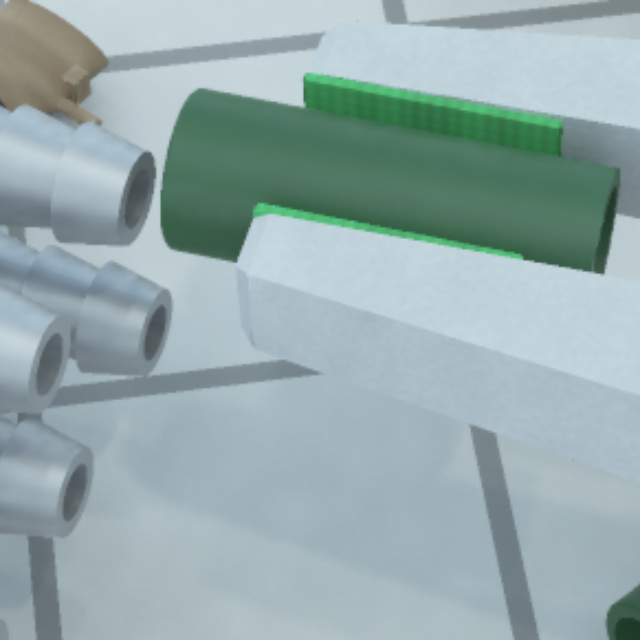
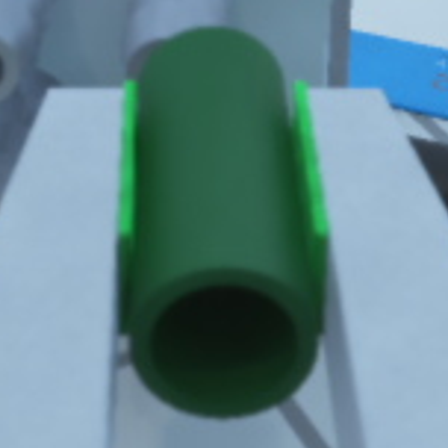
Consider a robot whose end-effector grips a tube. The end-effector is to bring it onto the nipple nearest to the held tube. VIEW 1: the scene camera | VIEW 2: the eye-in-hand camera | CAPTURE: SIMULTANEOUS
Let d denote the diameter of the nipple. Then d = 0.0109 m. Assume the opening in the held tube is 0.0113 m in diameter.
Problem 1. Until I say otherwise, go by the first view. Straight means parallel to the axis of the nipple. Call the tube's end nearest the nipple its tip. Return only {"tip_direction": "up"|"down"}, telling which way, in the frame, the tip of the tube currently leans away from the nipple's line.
{"tip_direction": "down"}
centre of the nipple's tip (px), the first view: [137, 199]
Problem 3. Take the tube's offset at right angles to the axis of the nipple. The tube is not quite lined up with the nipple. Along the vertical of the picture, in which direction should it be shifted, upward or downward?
Downward
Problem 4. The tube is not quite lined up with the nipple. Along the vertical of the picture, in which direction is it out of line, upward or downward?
Upward
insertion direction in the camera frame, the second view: [0.08, -0.42, 0.90]
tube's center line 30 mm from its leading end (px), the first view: [515, 233]
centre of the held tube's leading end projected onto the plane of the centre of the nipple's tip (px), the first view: [155, 161]
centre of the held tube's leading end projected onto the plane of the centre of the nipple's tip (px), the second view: [212, 75]
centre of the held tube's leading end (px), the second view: [211, 89]
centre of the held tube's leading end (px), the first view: [184, 168]
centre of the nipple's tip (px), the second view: [168, 75]
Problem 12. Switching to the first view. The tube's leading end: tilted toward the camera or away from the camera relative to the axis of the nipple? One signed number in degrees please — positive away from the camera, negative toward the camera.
-3
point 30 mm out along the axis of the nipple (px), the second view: [139, 261]
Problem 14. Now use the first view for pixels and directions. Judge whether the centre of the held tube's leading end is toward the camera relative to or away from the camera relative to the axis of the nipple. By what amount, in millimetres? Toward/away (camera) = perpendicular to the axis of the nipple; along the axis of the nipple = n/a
away, 2 mm
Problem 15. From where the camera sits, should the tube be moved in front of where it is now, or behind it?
in front
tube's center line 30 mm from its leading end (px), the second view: [220, 281]
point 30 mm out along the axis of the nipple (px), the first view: [461, 287]
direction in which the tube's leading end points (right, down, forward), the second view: [0.00, -0.42, 0.91]
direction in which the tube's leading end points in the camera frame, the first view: [-0.97, -0.21, 0.14]
